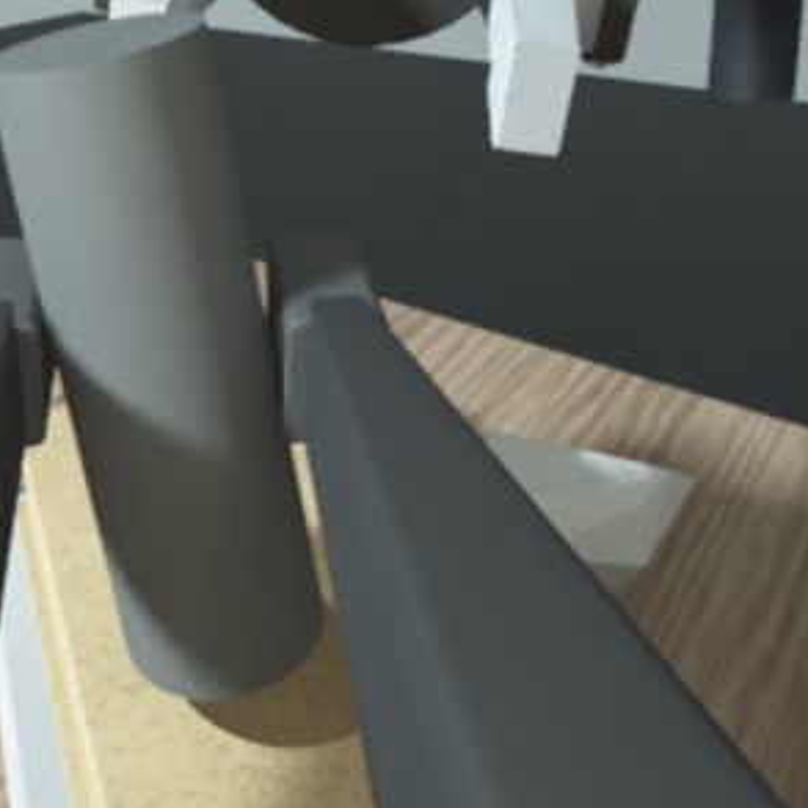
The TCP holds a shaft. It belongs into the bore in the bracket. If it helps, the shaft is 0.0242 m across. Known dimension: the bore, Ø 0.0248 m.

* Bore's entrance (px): (278, 650)
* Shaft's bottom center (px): (223, 616)
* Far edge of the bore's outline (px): (276, 578)
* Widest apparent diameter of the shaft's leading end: 201 px
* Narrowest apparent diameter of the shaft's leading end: 150 px
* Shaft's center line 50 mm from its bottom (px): (136, 231)
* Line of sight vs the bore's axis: 48°
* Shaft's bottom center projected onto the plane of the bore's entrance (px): (223, 657)
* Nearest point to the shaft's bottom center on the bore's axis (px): (279, 609)
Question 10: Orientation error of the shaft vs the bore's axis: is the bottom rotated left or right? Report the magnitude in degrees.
Right, 11°
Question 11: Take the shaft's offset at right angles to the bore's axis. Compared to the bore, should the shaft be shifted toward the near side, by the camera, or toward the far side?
Toward the far side, 1.6 mm.
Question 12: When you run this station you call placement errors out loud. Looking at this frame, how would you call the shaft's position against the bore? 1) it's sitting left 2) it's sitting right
1
